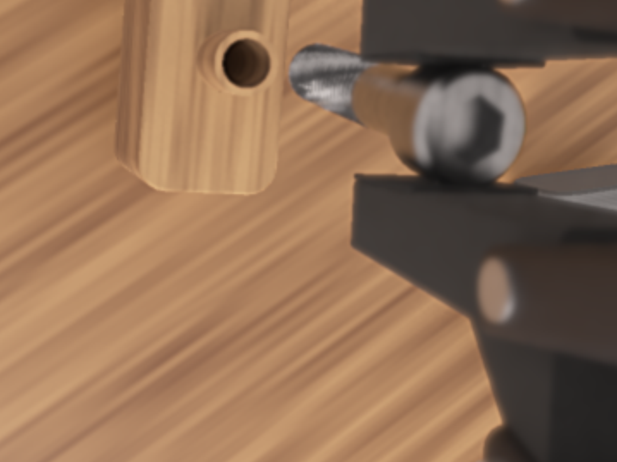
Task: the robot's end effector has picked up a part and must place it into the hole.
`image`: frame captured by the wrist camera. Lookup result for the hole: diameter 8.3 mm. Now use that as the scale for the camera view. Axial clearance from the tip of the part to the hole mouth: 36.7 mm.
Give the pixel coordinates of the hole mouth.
x=246, y=63
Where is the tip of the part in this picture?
x=315, y=72
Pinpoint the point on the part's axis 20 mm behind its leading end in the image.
x=376, y=94
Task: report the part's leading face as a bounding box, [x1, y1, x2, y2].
[287, 43, 342, 101]
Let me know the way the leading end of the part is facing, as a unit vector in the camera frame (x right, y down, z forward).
[-0.38, -0.20, 0.90]
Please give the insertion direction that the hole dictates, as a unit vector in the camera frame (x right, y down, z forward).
[-0.35, -0.11, 0.93]
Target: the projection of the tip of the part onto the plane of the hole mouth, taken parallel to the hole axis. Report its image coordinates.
x=242, y=63
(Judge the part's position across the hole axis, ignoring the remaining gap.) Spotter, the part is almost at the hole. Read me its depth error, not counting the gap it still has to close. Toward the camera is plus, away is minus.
+0.7 mm
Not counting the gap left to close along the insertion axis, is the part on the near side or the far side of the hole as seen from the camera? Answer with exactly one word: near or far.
near
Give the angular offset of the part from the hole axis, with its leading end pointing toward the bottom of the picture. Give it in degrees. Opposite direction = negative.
-5
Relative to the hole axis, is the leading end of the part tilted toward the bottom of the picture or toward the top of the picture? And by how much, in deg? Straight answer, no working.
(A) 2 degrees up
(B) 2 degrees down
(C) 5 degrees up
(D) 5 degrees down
C
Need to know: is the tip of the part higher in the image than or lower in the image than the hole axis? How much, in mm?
0.1 mm lower
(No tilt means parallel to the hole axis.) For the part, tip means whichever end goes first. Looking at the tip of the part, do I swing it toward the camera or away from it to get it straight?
Away
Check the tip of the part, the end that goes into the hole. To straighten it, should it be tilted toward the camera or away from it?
Away from it
